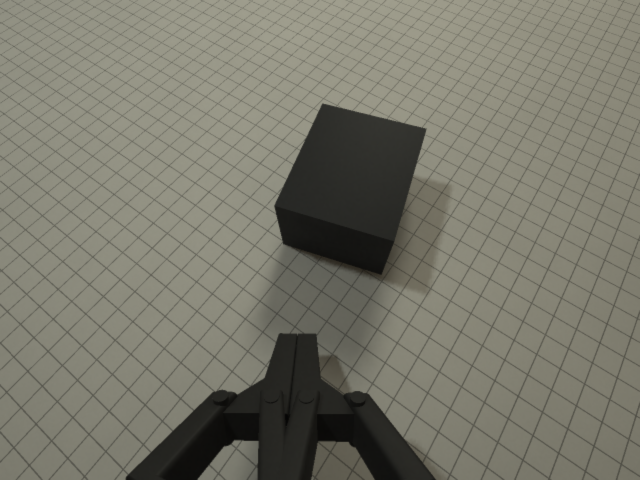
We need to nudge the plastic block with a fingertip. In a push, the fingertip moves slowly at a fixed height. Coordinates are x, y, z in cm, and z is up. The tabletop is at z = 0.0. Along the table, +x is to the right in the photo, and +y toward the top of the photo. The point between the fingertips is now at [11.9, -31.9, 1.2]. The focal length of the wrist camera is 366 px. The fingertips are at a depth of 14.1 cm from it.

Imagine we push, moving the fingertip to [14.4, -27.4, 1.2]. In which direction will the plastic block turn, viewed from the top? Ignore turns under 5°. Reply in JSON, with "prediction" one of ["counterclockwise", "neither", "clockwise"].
{"prediction": "counterclockwise"}
